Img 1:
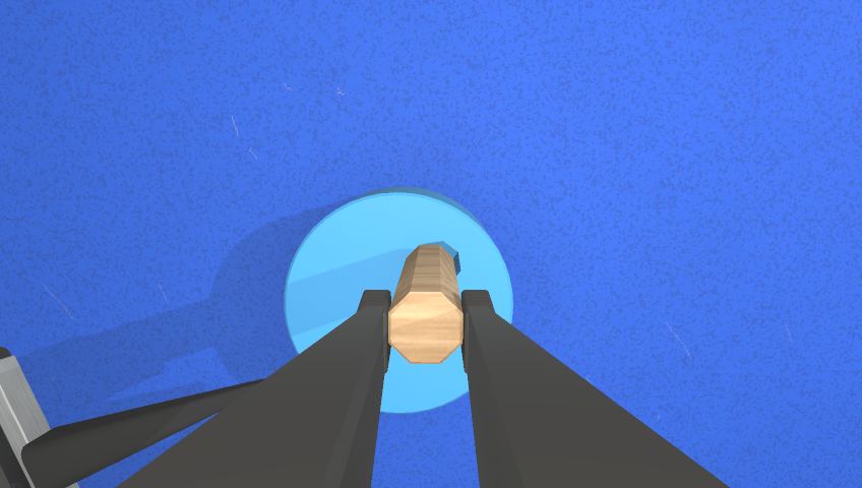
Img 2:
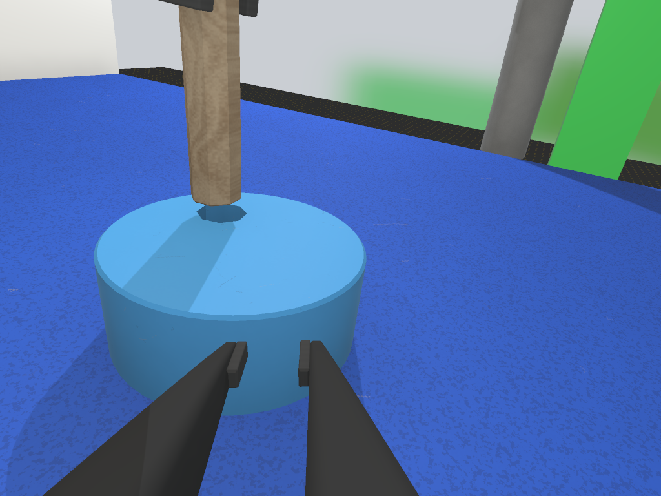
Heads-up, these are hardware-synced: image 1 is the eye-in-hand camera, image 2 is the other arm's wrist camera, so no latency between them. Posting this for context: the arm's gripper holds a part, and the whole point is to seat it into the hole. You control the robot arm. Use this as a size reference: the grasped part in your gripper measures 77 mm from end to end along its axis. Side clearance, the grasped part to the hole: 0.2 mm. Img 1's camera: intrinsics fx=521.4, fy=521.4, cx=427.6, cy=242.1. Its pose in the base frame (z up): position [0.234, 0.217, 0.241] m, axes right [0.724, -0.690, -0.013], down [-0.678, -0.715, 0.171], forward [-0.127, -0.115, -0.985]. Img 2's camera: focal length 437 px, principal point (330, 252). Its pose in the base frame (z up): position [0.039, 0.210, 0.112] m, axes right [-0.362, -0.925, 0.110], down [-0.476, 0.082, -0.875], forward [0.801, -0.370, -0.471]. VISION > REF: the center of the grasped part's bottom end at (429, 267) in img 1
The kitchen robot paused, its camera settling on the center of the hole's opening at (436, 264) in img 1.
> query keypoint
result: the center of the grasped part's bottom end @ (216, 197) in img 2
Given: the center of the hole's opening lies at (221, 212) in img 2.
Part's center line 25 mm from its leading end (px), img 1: (428, 281)
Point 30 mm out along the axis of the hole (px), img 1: (437, 283)
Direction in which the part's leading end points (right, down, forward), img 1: [0.02, -0.15, 0.99]
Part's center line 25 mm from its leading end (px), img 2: (213, 133)
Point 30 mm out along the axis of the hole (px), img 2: (221, 138)
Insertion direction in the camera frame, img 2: [-0.11, 0.88, 0.47]
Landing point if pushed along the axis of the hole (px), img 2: (216, 214)
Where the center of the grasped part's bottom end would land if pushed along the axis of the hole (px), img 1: (429, 263)
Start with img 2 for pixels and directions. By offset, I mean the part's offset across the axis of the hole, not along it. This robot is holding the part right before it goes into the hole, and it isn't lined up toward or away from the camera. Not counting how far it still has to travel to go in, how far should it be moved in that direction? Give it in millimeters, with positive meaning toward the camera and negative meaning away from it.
-2 mm
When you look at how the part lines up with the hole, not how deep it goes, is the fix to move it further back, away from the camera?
Yes
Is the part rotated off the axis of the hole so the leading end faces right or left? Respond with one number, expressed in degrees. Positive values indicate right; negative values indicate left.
1
